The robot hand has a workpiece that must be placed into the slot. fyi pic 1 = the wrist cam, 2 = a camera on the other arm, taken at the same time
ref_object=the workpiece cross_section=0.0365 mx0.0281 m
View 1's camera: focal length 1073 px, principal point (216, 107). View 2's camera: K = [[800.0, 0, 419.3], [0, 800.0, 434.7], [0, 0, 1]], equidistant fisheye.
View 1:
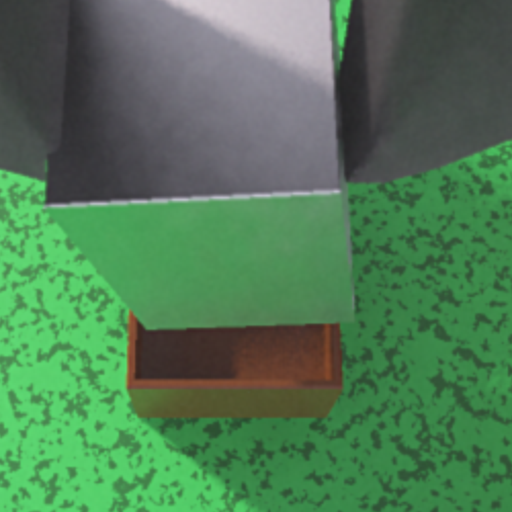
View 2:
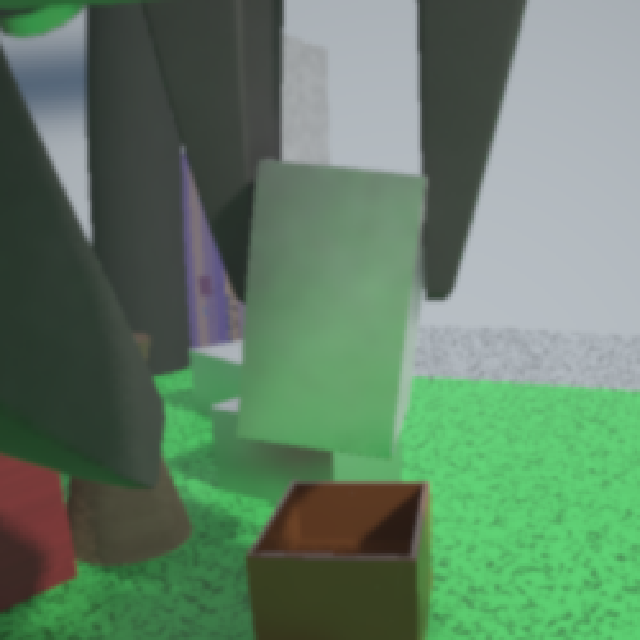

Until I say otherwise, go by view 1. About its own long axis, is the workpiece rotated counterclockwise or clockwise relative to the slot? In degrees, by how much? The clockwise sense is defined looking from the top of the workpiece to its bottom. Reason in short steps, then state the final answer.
Across its bottom, its midline runs from (150, 203) to (348, 193)
Matched to the slot, that would run from (150, 203) to (348, 193)
So it's rolled about 0°
Final answer: 0°

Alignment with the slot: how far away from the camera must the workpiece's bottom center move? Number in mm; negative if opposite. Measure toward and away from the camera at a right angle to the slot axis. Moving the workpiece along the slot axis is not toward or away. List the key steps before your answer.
View 1: bottom at (248, 198), slot at (233, 256)
View 2: bottom at (330, 419), slot at (346, 514)
Let g be the gap along the axis, d the offset away from view 1's camera, and s the offset to the right in view 1
s ≈ 1.6 mm
In view 1 it looks 8.2 mm out along the axis: 0.29 g + 0.96 d - 0.02 s = 8.2
In view 2 it looks 19.0 mm out along the axis: 0.92 g - 0.37 d + 0.1 s = 19.0
Solving: g = 21.3 mm, d = 2.1 mm
Final answer: -2.1

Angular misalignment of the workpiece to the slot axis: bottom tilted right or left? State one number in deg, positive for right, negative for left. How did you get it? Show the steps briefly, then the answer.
Bottom at (248, 198)
30 mm back along its center line: (218, 109)
If it were straight, that would be at (255, 108)
The difference has a component of 36.9 px left
At about 8.6 px/mm, that's 36.9 / 8.6 = 4.3 mm
Its top leans asin(4.3 / 30) = 8° that way, so its bottom points right
Final answer: 8

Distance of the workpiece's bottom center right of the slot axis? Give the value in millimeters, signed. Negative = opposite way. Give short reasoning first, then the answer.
Bottom at (248, 198), slot at (233, 256)
Gap along the axis ≈ 21.2 mm
Pushed straight in, it lands at (244, 244)
Its miss has a component of 10.0 px right
Scale that way ≈ 6.29 px/mm
Offset = 10.0 / 6.29 = 1.6 mm
Final answer: 1.6
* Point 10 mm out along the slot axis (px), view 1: (234, 236)
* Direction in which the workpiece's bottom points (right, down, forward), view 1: [0.14, 0.42, 0.90]
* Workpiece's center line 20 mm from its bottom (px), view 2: (340, 321)
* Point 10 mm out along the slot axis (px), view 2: (343, 469)
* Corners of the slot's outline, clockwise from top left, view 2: (295, 481), (424, 483), (410, 556), (252, 552)
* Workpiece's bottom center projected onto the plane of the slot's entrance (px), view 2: (336, 518)

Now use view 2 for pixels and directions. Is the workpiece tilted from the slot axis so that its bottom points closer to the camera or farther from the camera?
Farther
